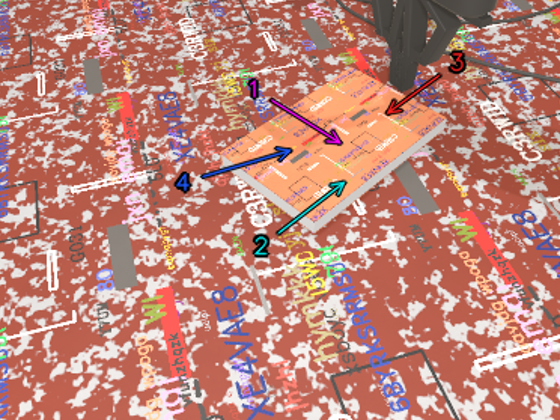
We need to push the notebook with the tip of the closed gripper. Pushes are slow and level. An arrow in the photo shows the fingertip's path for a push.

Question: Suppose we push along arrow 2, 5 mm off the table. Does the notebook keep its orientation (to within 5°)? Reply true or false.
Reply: false

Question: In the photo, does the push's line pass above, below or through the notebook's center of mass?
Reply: Below it

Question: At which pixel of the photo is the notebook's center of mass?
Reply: [335, 140]

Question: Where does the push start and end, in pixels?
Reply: From [278, 233] to [343, 182]
